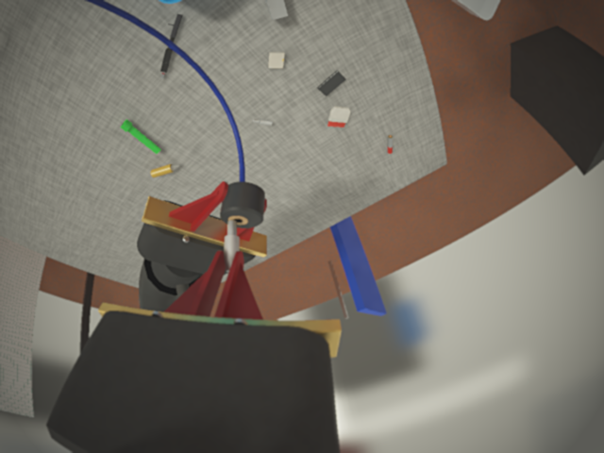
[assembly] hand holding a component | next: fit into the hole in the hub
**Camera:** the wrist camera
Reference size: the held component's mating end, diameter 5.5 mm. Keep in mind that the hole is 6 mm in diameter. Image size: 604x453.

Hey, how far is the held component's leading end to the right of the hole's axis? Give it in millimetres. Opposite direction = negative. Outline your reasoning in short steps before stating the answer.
Leading end at (232, 221), hole at (238, 220)
Gap along the axis ≈ 0.3 mm
Pushed straight in, it lands at (232, 220)
Its miss has a component of 5.6 px to the left
Scale that way ≈ 1.66 px/mm
Offset = 5.6 / 1.66 = 3.4 mm
Answer: -3.4
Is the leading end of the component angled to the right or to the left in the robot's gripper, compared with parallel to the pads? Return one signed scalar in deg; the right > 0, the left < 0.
-5
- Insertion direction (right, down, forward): [-0.01, -0.90, 0.43]
